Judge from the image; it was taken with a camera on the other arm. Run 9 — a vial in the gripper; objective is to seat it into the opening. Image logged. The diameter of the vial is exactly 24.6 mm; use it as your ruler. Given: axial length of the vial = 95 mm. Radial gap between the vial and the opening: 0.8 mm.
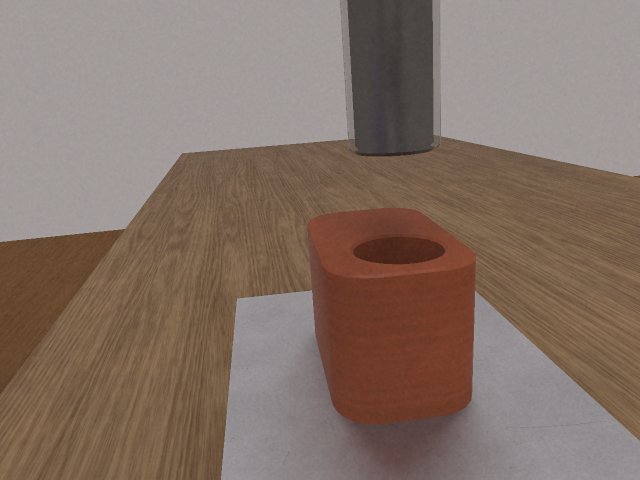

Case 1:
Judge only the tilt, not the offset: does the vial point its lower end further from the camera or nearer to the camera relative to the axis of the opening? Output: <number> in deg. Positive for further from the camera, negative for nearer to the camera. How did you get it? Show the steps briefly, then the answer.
If it were straight, the vial would be seen about 83° from end-on
It's seen about 82° from end-on
Its back end leans 83 - 82 = 1° nearer to the camera, so its lower end points further from the camera
Final answer: 1
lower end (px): [394, 150]
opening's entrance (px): [398, 247]
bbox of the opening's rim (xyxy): [352, 234, 445, 263]
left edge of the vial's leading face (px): [353, 152]
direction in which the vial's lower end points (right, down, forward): [0.08, 0.95, 0.30]
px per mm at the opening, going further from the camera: 1.1
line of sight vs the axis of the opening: 72°
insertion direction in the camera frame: [0.06, 0.95, 0.30]
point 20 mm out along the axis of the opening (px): [396, 178]
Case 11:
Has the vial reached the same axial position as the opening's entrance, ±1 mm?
no
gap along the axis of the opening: 27.9 mm
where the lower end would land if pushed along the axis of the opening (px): [396, 248]
